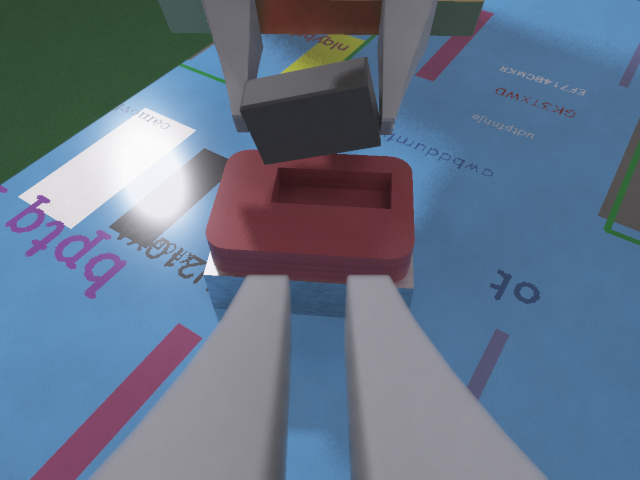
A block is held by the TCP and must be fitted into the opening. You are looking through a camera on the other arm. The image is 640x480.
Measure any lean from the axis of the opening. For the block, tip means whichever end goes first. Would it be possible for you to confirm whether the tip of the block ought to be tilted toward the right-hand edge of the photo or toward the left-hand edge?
It ought to be tilted toward the left-hand edge.
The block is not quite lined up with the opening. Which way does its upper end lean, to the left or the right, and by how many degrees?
To the left, 14°
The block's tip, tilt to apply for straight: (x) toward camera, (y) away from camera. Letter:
x
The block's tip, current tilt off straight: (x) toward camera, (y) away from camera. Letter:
y
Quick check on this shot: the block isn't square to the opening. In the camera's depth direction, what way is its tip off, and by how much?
Away from the camera, 2°
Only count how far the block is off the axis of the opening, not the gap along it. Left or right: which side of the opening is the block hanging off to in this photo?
left
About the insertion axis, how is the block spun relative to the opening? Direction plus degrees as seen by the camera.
CCW 3°
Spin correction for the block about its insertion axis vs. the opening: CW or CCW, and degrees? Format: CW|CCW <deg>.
CW 3
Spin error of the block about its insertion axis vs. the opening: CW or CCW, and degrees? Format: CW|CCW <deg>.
CCW 3
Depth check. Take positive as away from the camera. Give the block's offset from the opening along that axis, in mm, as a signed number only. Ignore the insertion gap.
-2.9
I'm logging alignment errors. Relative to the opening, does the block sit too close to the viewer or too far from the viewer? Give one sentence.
It sits too close to the viewer.
